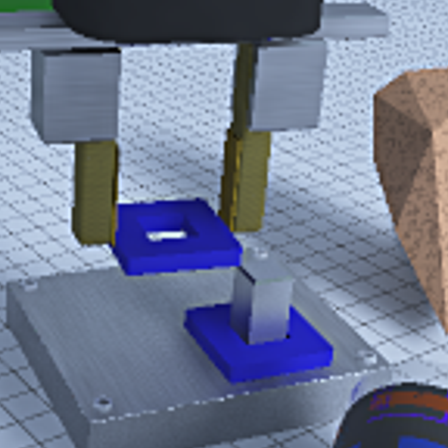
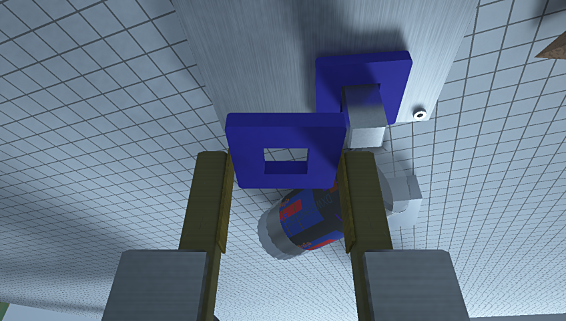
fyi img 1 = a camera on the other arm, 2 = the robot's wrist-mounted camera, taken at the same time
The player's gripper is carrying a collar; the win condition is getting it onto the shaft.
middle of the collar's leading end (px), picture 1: (166, 243)
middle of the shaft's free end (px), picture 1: (264, 269)
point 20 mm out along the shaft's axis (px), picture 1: (271, 204)
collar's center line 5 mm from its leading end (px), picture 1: (167, 227)
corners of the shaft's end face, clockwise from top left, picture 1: (239, 263), (272, 258), (289, 276), (256, 281)
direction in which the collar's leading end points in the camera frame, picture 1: [-0.05, 0.92, 0.40]
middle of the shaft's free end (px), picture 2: (367, 138)
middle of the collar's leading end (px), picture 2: (285, 148)
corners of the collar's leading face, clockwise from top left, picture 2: (225, 111), (345, 111), (331, 175), (240, 175)
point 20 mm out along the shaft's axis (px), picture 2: (377, 189)
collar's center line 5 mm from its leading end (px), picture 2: (285, 161)
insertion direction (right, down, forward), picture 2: [0.00, -0.82, 0.58]
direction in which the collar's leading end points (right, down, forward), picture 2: [0.00, -0.82, 0.58]
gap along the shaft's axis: 8.0 mm
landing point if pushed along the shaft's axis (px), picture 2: (285, 128)
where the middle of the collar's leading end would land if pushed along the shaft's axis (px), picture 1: (164, 269)
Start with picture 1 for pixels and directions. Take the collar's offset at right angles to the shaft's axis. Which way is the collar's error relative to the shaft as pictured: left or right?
Left
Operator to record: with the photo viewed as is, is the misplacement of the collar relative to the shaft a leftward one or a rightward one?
Leftward
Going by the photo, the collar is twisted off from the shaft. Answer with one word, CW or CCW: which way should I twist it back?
CCW
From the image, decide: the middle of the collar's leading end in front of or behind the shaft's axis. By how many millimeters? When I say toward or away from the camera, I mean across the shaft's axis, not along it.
6.0 mm in front
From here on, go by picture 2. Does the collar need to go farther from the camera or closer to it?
Farther from the camera, by 9.6 mm.
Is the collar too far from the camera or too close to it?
Too close to the camera, by 9.6 mm.
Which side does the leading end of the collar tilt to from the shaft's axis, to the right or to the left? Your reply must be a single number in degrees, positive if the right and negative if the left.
0
